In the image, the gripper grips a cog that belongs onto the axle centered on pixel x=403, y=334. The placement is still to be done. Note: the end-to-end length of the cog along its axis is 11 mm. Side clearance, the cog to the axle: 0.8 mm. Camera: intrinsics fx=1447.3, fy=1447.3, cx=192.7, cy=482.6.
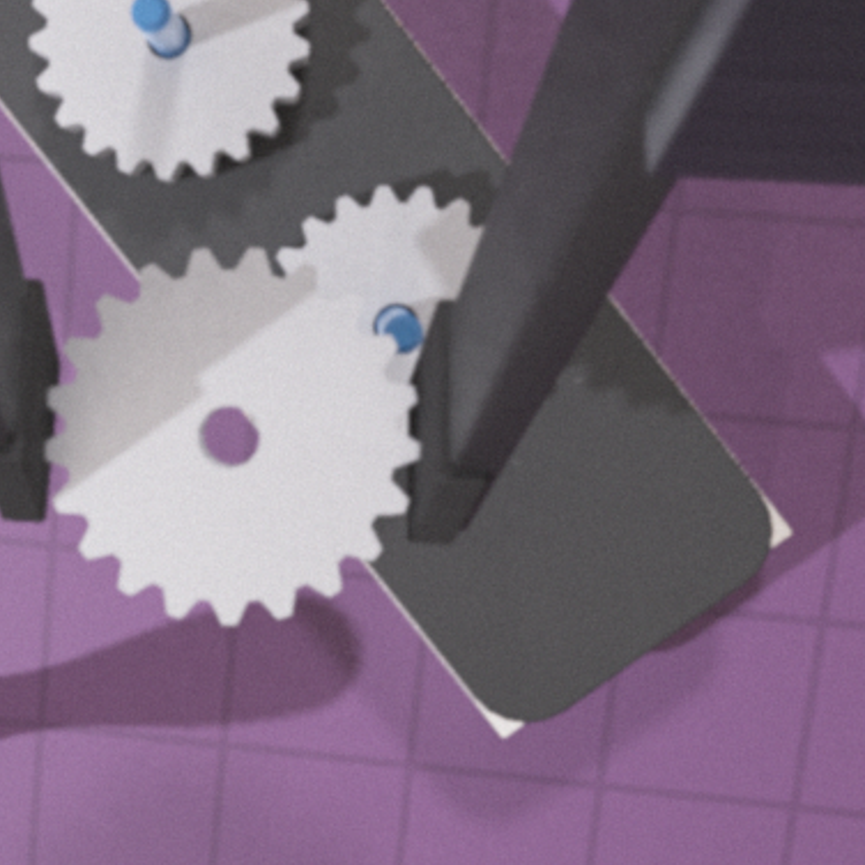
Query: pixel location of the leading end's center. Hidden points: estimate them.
(233, 435)

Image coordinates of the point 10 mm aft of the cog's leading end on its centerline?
(229, 437)

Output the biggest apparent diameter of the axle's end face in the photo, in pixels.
25 px

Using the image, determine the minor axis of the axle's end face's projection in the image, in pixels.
24 px

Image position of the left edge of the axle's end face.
(391, 334)

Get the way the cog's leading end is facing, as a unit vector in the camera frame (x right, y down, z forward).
[0.08, -0.06, 1.00]

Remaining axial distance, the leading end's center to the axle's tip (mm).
Unclear when looking along the axis: about 20 to 42 mm. A side view would settle it.

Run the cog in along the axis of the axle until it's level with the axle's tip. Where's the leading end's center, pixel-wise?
(248, 407)

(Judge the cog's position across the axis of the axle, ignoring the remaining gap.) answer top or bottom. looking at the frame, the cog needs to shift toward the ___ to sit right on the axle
top

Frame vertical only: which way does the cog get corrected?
Toward the top

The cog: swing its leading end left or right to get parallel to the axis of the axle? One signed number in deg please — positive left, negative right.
-1
